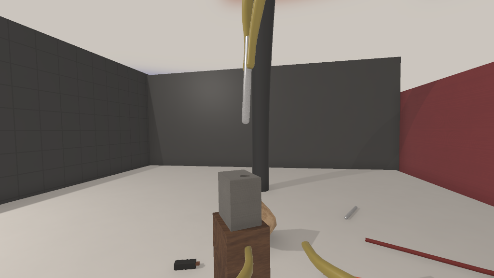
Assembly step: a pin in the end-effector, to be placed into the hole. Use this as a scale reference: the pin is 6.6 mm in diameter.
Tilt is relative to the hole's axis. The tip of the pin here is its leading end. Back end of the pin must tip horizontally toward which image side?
Left
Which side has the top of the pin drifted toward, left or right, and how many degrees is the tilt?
Right, 3.3°
